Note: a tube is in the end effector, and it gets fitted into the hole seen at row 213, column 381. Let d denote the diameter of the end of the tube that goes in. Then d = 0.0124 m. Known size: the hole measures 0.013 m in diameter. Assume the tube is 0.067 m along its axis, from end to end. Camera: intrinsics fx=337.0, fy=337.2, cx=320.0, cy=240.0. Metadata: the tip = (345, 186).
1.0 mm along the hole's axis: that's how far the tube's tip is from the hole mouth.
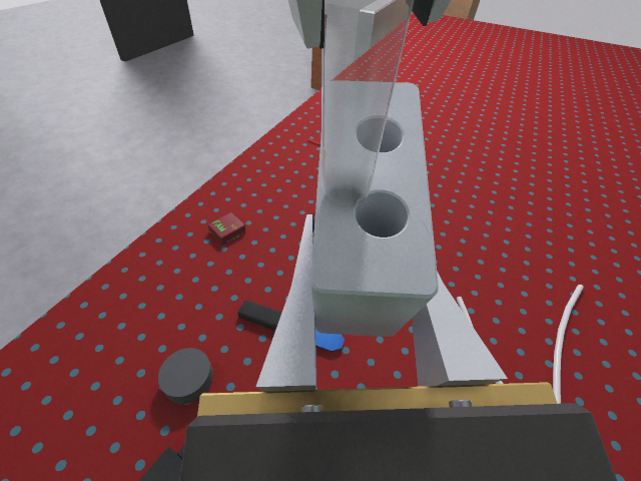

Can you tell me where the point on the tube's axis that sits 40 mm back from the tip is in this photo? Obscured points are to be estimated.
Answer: (363, 32)
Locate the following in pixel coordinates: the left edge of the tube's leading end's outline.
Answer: (324, 182)
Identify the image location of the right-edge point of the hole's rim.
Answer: (407, 218)
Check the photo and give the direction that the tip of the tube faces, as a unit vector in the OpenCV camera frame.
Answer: [0.00, 0.43, 0.90]
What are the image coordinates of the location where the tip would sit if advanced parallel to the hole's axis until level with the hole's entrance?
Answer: (345, 189)
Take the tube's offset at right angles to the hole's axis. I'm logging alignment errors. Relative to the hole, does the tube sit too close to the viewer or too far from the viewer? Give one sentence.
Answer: It sits too far from the viewer.
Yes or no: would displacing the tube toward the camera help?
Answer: Yes
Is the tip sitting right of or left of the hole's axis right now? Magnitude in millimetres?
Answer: Left, 10.1 mm
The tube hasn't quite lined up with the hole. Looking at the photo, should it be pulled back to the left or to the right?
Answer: It should be pulled back to the right.
